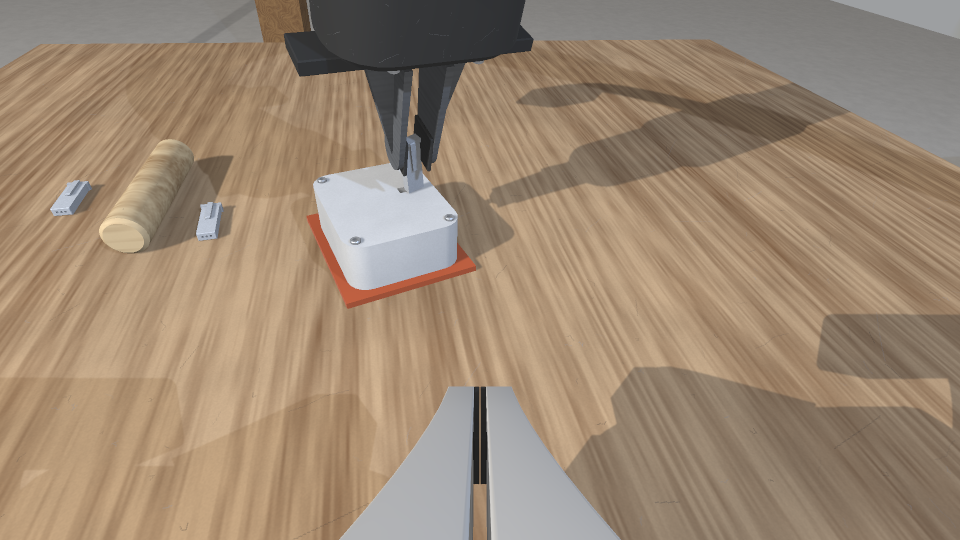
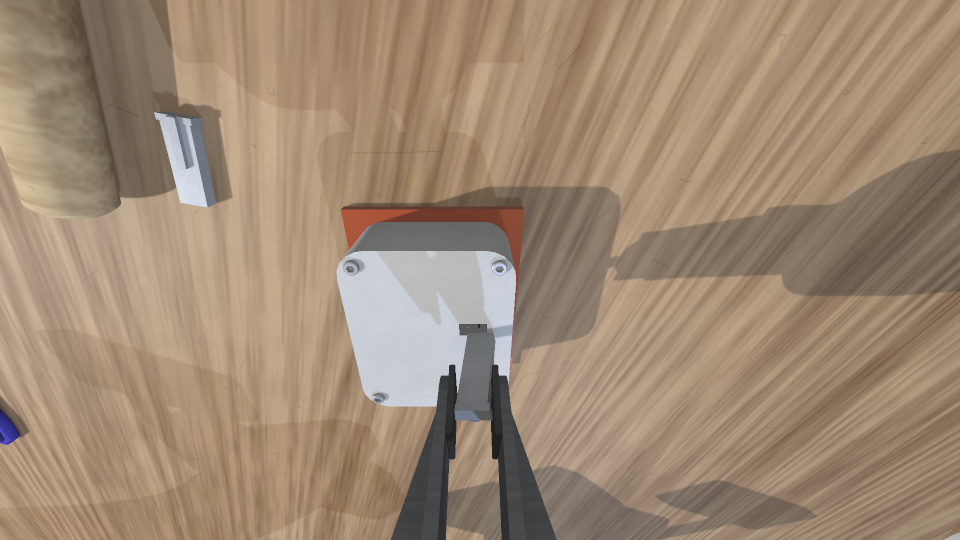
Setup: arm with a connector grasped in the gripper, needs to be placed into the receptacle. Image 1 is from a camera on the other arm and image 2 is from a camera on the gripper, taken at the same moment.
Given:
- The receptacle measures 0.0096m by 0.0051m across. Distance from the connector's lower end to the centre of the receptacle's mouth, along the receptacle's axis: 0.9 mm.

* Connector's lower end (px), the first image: [414, 188]
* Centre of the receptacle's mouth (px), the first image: [407, 188]
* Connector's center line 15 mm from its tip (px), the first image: [411, 164]
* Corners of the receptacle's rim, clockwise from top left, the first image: [396, 188], [414, 184], [417, 189], [400, 193]
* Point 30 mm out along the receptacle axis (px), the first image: [404, 133]
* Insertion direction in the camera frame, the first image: [-0.05, 0.77, 0.63]
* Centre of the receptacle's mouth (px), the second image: [473, 330]
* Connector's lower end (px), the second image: [481, 336]
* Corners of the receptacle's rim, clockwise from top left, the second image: [459, 324], [487, 324], [486, 335], [459, 335]
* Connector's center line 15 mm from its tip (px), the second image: [477, 372]
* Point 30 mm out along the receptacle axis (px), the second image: [472, 402]
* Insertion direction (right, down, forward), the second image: [0.00, -0.49, 0.87]
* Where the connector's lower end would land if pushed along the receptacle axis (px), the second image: [481, 335]
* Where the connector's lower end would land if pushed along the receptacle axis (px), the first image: [414, 189]

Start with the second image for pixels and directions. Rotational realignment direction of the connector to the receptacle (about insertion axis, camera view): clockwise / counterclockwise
clockwise

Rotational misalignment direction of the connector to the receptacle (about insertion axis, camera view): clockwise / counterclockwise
counterclockwise

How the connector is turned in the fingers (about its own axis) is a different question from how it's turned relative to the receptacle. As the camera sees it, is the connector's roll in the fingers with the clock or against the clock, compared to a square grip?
against the clock

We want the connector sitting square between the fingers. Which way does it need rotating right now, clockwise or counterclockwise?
It needs rotating clockwise, by 11.3°.

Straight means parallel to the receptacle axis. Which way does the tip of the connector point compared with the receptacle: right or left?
Right

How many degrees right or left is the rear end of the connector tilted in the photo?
6.3° left.

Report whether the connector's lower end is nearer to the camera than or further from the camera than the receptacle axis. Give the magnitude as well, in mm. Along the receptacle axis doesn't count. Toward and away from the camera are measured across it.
2.3 mm further

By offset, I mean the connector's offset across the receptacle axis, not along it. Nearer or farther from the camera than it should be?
farther

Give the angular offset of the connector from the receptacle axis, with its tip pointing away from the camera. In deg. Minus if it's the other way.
-7.3

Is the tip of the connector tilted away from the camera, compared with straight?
No

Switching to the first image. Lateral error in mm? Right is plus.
3.6 mm

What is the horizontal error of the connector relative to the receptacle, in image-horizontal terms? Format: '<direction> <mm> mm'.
right 3.6 mm
